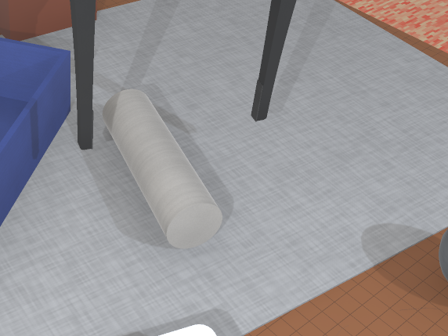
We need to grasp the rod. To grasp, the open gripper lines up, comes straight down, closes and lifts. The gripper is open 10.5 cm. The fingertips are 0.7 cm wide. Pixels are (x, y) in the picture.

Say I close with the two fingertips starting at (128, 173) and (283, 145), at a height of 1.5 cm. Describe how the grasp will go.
It's held firmly, and lifts cleanly.
